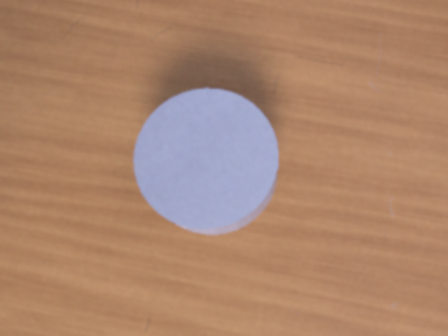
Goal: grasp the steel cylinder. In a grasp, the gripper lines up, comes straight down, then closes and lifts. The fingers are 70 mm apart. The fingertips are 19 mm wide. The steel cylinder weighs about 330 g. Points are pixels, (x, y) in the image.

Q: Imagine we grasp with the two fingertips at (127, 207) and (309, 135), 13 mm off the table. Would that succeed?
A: Yes.
